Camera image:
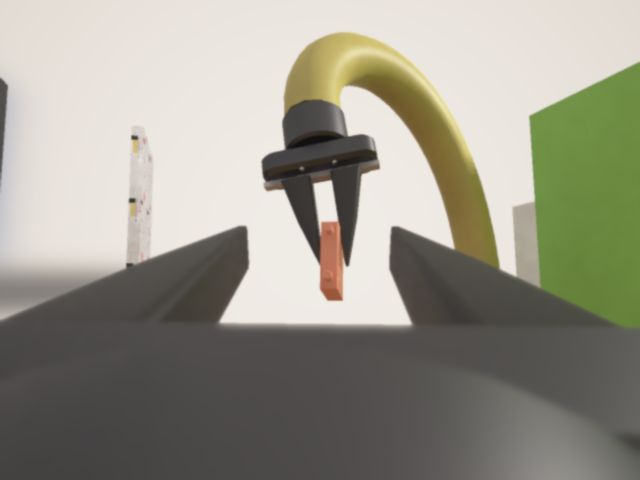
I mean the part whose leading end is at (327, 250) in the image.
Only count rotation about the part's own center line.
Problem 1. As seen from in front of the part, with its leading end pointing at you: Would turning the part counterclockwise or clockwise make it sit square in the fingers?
counterclockwise
